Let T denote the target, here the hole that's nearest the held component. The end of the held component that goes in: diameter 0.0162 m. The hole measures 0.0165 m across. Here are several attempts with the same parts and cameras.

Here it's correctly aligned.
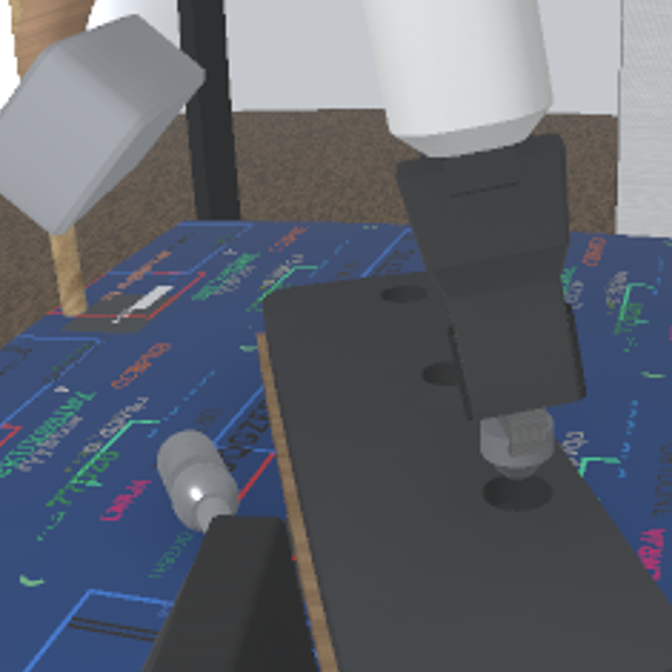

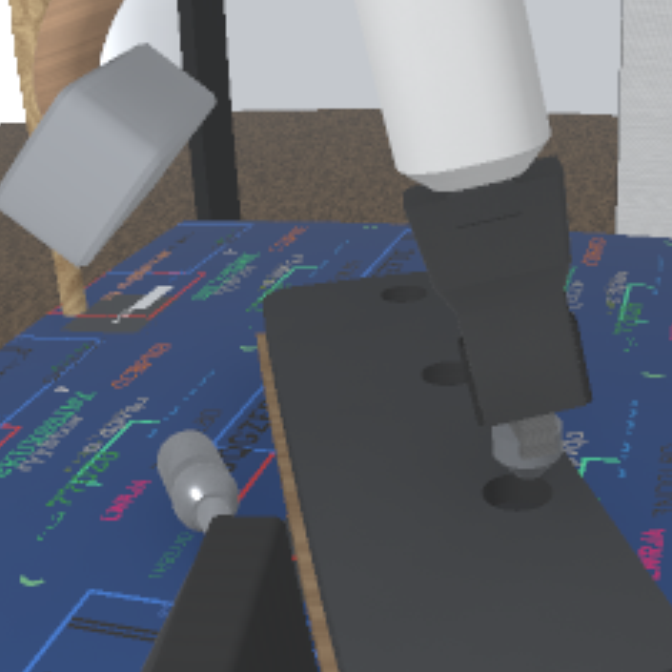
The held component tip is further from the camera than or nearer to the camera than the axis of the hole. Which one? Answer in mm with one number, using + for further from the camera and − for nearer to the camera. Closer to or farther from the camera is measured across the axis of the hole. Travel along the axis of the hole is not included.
8.8

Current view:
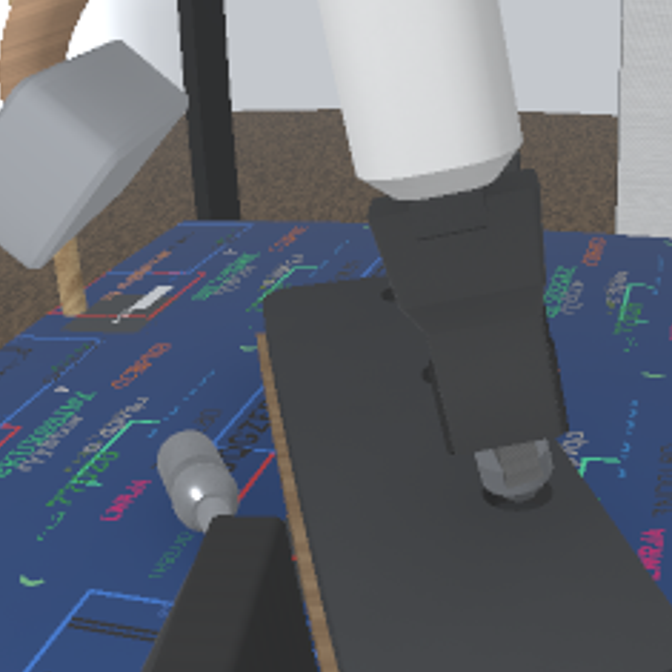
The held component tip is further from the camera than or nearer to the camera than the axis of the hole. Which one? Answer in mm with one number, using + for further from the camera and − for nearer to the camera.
-1.5
